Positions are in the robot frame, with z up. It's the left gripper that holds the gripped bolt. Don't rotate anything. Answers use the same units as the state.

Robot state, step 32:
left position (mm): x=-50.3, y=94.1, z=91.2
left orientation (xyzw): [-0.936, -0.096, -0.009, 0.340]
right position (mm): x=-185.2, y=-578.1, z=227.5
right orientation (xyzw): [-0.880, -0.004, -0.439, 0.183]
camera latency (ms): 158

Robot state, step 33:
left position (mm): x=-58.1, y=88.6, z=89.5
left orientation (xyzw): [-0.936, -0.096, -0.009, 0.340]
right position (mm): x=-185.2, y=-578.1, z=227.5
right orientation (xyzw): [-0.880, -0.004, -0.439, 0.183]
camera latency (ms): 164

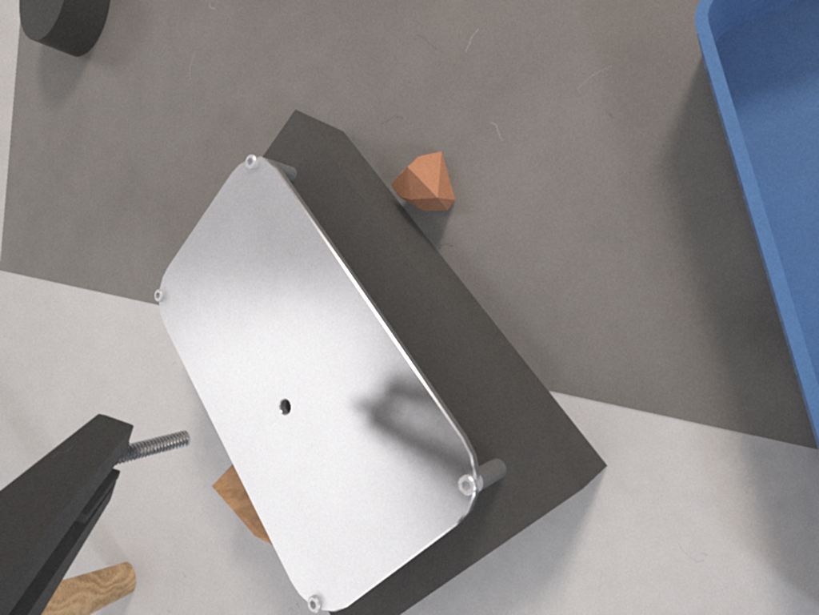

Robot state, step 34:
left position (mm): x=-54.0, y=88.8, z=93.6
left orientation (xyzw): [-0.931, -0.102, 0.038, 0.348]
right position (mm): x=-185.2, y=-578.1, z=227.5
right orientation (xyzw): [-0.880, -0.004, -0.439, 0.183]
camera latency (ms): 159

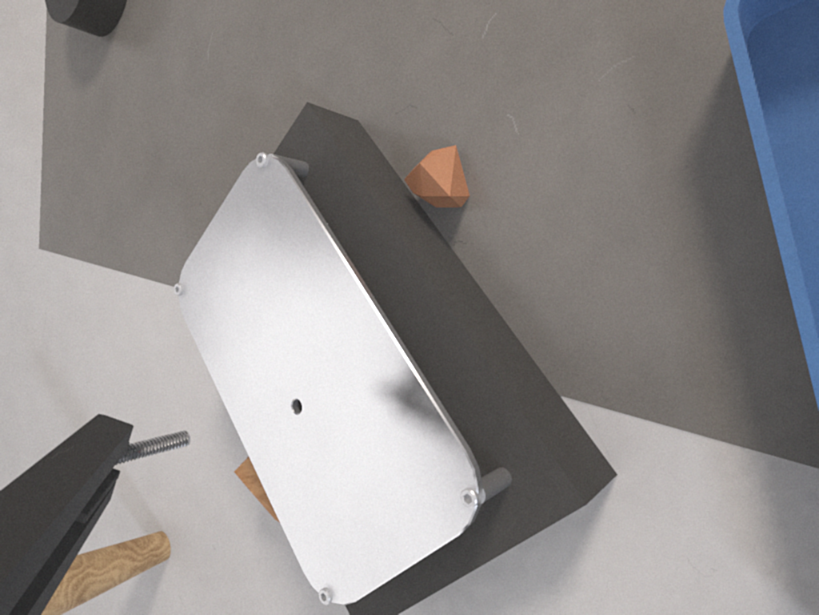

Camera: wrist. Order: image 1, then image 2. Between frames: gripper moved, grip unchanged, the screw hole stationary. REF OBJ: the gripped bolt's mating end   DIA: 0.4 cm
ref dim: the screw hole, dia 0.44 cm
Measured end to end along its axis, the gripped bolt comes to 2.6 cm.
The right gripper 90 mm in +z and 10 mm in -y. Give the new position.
x=-185.2, y=-588.1, z=317.5
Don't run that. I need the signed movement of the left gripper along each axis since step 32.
x=-3.7, y=-5.3, z=2.4
